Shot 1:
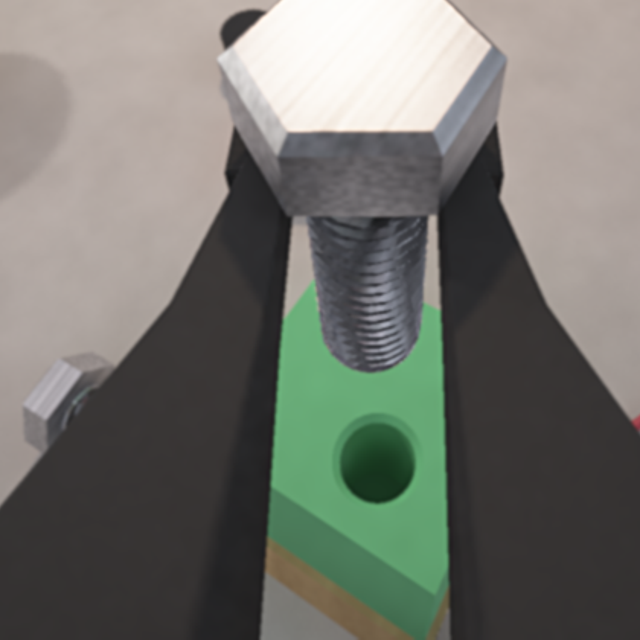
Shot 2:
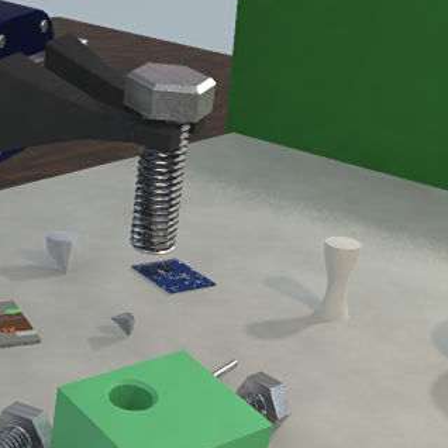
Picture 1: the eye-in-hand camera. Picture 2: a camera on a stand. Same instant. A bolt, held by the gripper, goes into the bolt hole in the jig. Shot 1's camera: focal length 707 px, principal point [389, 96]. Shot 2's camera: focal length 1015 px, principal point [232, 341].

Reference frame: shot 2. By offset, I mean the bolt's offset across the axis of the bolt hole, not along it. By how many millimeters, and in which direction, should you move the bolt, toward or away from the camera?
2.1 mm toward the camera

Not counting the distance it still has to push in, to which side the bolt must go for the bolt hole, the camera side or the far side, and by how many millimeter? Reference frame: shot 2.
To the camera side, 2.1 mm.

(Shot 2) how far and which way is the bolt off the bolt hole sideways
1.8 mm left

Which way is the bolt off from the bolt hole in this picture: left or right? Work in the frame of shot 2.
left

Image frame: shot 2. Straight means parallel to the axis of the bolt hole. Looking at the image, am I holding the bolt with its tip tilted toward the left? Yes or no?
No

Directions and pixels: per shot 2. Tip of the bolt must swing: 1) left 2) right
1

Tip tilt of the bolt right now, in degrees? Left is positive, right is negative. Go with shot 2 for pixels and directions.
-2°
